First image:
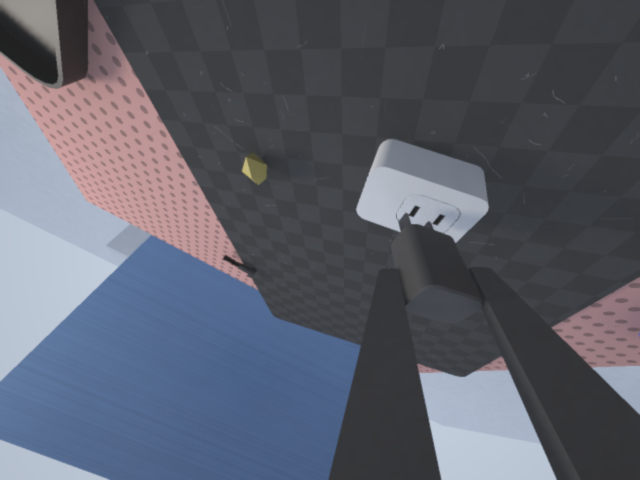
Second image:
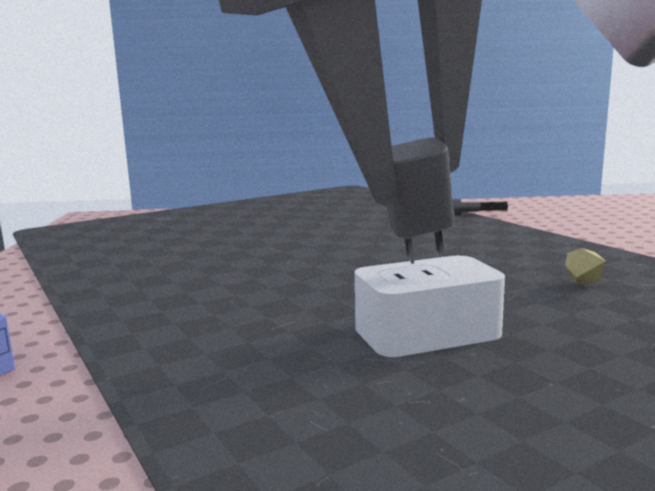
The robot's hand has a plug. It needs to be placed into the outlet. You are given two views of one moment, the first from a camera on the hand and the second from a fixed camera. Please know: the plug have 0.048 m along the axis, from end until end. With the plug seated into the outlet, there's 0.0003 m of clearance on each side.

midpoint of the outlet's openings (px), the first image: (426,215)
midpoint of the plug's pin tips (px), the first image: (414,221)
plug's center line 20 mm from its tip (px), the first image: (423,250)
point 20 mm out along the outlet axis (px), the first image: (423,245)
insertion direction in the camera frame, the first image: [0.33, -0.74, 0.59]
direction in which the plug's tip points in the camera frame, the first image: [0.09, -0.67, 0.73]
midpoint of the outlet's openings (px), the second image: (413,274)
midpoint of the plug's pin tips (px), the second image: (425,257)
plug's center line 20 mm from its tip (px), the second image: (420,214)
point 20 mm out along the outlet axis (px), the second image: (413,227)
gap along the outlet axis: 6.7 mm
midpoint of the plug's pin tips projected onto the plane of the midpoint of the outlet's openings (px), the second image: (425,272)
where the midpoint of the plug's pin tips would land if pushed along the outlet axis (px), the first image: (415,212)

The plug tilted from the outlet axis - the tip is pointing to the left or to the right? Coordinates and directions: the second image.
right

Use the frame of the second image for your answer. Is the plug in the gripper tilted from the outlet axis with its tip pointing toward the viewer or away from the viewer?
away

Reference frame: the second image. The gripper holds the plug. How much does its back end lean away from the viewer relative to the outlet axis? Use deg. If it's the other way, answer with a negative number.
-15.2

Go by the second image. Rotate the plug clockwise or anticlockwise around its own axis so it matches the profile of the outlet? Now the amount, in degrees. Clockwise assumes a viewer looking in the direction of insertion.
9.7° anticlockwise

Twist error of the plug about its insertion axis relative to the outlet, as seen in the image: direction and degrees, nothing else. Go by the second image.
clockwise 9.7°

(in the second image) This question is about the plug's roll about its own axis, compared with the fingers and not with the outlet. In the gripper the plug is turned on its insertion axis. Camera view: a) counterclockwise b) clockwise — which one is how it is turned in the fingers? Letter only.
b

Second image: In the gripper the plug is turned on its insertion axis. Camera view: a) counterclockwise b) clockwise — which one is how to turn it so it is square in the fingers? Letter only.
a

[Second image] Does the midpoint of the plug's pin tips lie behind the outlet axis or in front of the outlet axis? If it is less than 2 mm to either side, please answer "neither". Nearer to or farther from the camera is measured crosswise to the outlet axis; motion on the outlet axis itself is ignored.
behind

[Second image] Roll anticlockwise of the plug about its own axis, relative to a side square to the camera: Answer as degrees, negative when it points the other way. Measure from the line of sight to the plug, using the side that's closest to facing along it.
13.8
